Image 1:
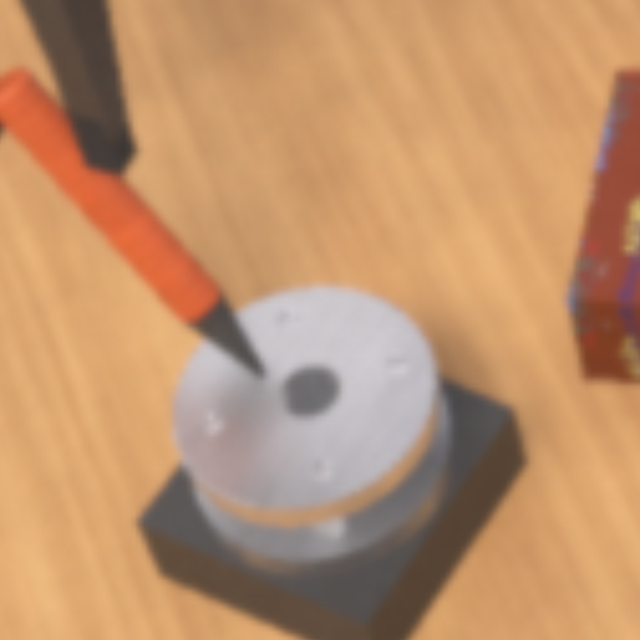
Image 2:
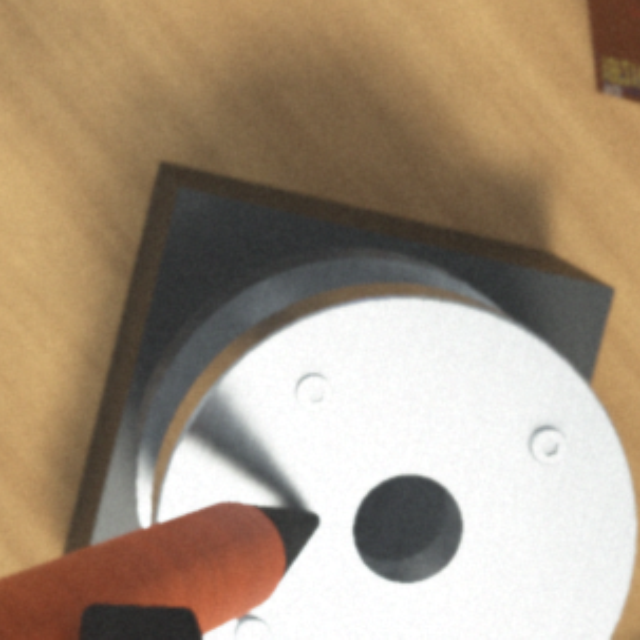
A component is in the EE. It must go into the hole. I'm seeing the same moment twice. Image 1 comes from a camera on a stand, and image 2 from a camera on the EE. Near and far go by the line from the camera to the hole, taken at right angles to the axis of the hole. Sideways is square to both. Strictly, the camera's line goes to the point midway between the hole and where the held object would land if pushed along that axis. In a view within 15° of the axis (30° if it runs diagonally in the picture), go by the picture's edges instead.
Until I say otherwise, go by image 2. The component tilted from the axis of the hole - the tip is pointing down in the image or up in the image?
down
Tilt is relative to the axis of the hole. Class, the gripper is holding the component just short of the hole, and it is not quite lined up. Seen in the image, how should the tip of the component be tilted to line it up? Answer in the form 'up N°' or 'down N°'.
up 9.2°
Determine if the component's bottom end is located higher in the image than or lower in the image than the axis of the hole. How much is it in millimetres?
1.4 mm higher
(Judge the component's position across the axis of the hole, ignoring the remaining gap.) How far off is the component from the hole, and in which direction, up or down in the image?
1.4 mm up
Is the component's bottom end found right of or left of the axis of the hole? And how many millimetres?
10.6 mm left
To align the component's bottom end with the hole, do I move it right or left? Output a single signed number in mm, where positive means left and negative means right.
-10.6
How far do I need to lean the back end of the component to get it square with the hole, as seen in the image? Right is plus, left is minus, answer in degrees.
31.1°
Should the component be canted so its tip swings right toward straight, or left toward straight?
Left
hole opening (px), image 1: (310, 391)
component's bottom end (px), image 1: (263, 375)
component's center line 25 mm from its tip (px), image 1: (191, 294)
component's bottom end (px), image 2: (313, 520)
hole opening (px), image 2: (407, 528)
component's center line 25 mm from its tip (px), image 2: (223, 560)
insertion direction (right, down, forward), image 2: [-0.06, -0.05, 1.00]
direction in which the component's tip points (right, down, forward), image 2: [0.46, 0.11, 0.88]
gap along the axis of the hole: 0.7 mm
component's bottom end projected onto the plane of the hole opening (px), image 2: (312, 518)
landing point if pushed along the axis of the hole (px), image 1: (264, 376)
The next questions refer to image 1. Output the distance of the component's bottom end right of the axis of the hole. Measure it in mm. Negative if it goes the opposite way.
-7.7
